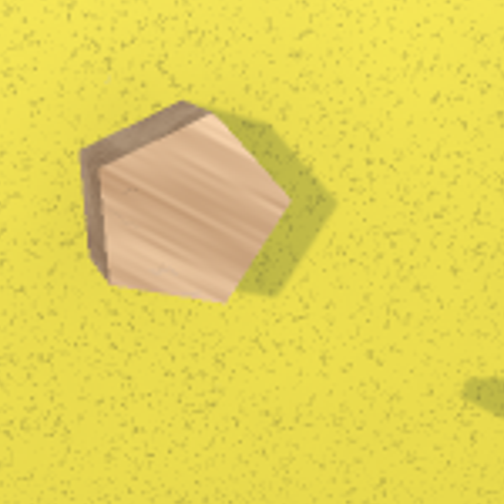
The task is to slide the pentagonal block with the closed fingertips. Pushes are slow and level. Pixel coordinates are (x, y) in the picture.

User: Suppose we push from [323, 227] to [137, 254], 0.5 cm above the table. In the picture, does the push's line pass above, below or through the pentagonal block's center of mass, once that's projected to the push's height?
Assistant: Below it

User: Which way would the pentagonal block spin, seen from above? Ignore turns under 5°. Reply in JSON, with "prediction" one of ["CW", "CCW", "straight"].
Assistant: {"prediction": "CW"}
